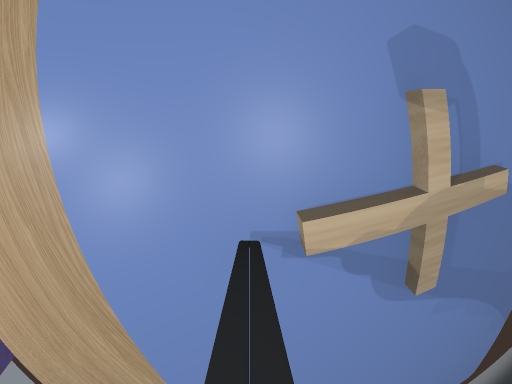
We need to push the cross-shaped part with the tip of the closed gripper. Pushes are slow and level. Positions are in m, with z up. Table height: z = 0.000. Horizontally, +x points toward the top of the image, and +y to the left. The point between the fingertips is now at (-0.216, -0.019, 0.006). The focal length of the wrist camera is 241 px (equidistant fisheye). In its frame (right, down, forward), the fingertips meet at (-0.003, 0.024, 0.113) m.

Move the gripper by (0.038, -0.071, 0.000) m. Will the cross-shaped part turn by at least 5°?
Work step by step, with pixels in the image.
The push goes from (249, 243) to (394, 165).
In the image, it goes mostly right.
The center of mass is at (431, 201).
The push's line passes above the center of mass.
Pushing right, above the center of mass, turns it clockwise.
Answer: Yes

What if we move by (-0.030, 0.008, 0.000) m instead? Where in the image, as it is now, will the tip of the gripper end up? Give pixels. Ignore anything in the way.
(235, 292)

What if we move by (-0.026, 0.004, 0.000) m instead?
(243, 286)

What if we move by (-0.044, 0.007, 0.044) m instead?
(234, 375)

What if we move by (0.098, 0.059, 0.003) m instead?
(120, 39)
